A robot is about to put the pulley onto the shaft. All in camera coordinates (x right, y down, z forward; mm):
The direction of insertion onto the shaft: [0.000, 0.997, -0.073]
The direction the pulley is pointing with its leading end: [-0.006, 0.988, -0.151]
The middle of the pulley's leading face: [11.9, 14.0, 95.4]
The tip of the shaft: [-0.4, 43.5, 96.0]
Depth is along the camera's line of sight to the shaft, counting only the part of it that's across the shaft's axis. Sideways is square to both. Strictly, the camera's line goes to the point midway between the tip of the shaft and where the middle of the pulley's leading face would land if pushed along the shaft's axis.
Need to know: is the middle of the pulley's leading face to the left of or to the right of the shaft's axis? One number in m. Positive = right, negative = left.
0.0125

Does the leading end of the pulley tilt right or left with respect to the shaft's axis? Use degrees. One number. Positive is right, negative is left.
0

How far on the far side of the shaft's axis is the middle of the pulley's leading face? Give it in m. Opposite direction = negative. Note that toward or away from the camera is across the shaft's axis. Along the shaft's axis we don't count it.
-0.0020

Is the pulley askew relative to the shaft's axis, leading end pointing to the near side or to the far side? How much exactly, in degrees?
5 deg to the near side
